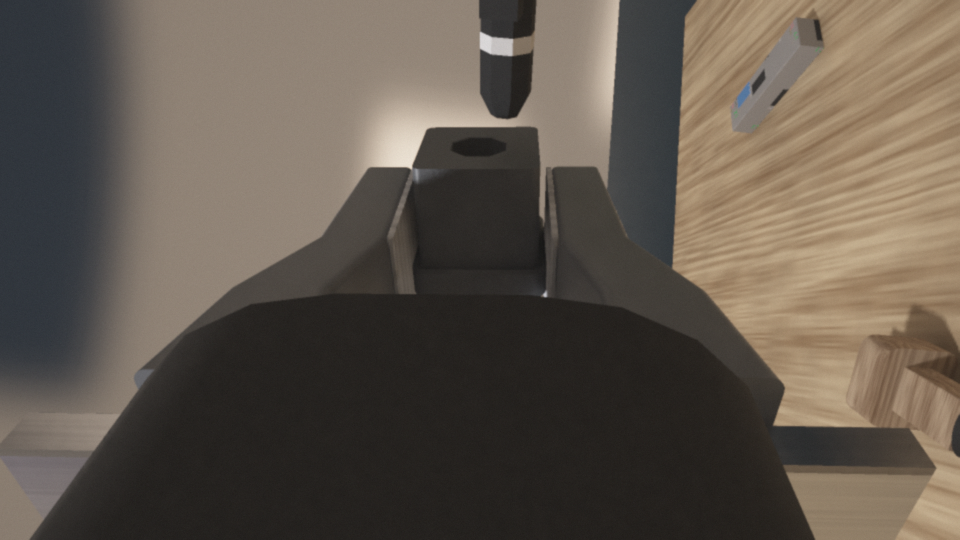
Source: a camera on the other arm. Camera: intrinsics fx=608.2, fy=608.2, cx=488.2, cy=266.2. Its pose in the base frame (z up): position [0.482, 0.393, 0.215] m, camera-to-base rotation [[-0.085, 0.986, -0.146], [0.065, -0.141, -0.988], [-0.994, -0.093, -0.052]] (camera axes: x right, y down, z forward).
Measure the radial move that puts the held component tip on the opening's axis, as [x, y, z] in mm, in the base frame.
[2.0, 1.5, 4.5]
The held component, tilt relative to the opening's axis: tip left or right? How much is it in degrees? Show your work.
Tip at (504, 113)
10 mm back along its center line: (506, 54)
If it were straight, that would be at (504, 53)
The difference has a component of 2.3 px right
At about 6.14 px/mm, that's 2.3 / 6.14 = 0.4 mm
Its tail end leans asin(0.4 / 10) = 2° that way, so its tip points left
=> Left, 2°
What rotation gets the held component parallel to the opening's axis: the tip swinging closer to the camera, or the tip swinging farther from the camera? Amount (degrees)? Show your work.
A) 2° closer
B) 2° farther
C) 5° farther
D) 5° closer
If it were straight, the held component would be seen about 73° from end-on
It's seen about 68° from end-on
Its tail end leans 73 - 68 = 5° closer to the camera, so its tip points farther from the camera
=> D
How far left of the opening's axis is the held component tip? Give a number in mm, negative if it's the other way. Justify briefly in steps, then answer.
Tip at (504, 113), opening at (479, 146)
Gap along the axis ≈ 4.9 mm
Pushed straight in, it lands at (505, 141)
Its miss has a component of 26.1 px right
Scale that way ≈ 5.73 px/mm
Offset = 26.1 / 5.73 = 4.6 mm
=> -4.6
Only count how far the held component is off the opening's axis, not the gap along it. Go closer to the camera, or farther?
Closer.
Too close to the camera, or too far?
Too far.
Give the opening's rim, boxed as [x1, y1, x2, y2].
[451, 137, 506, 156]
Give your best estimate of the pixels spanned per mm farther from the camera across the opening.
2.0
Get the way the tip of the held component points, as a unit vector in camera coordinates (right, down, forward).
[-0.02, 0.81, 0.59]
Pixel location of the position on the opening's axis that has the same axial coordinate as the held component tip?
(478, 118)
